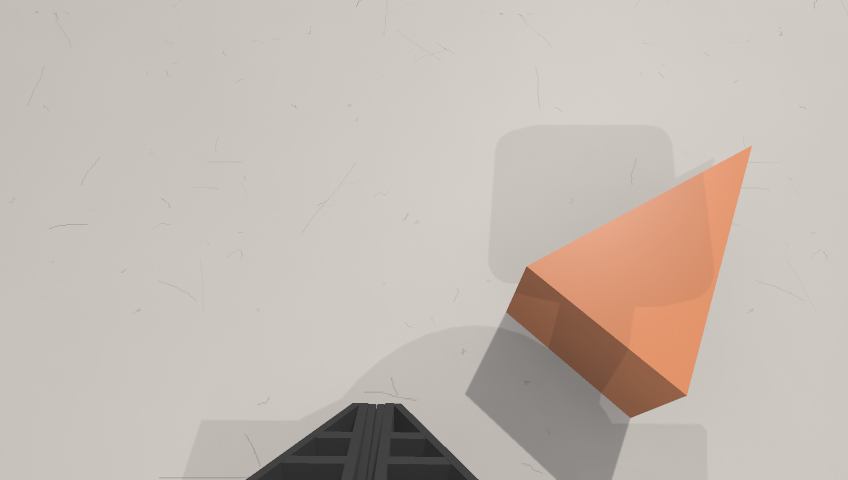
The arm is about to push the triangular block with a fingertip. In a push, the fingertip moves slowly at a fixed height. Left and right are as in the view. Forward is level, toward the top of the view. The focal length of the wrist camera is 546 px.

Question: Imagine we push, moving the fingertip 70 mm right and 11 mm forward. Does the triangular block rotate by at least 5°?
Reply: Yes

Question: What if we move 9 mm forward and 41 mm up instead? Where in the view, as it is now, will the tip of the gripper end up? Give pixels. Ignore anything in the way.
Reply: (361, 327)

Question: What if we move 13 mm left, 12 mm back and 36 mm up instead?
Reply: (274, 469)
